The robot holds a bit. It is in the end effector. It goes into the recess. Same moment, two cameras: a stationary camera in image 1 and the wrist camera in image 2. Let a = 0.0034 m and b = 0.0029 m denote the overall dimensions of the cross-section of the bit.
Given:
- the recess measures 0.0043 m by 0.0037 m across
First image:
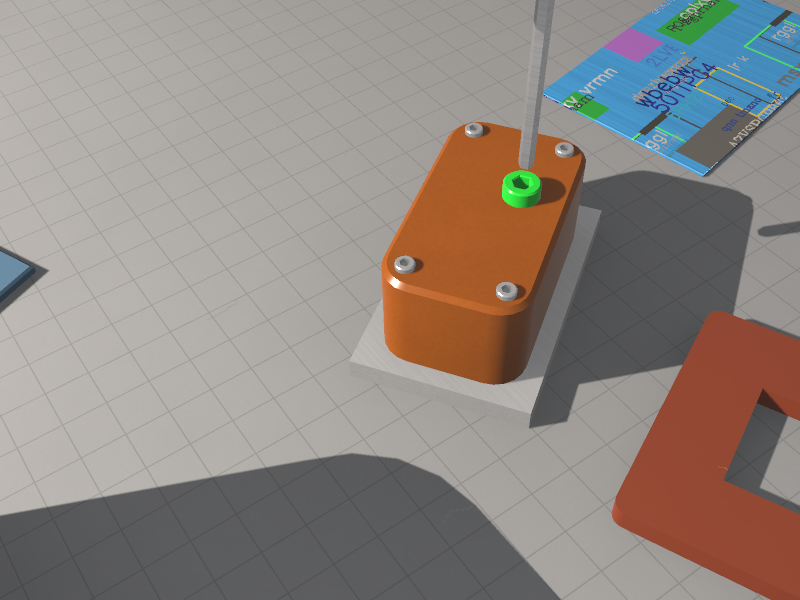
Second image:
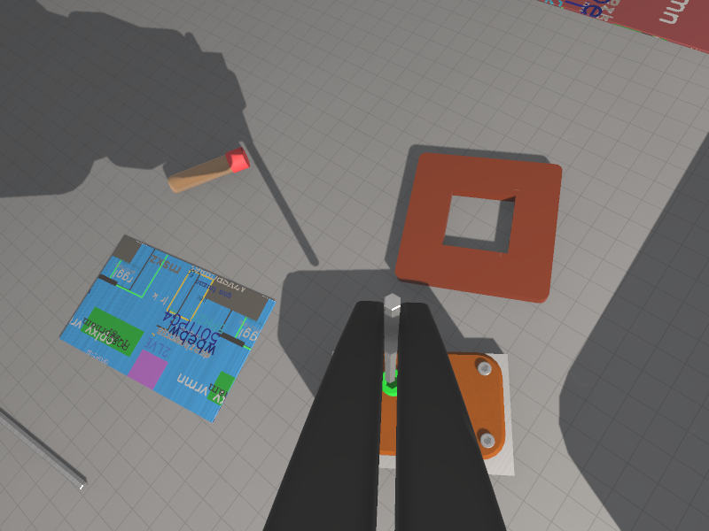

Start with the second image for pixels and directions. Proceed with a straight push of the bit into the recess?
Not yet. Tilt the bit's top 7 degrees left, pivoting on its leading end. Then guide it straight in.
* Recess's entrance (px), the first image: (522, 182)
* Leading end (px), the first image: (525, 164)
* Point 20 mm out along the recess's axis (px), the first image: (530, 106)
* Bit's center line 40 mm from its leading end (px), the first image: (543, 12)
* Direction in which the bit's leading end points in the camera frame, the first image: [0.03, 0.57, 0.82]
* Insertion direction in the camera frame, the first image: [0.02, 0.67, 0.74]
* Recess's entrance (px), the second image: (392, 381)
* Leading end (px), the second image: (389, 377)
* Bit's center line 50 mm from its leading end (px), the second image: (391, 333)
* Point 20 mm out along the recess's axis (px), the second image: (383, 370)
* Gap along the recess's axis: 4.9 mm
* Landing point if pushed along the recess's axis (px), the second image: (391, 380)
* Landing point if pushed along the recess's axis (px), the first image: (524, 182)
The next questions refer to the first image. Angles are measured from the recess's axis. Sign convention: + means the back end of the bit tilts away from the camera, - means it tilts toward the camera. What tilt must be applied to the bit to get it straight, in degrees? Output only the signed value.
+7
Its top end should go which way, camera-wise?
Away from the camera.
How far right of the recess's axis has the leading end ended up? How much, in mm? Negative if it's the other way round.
+0.3
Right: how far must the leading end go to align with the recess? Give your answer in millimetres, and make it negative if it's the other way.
-0.3
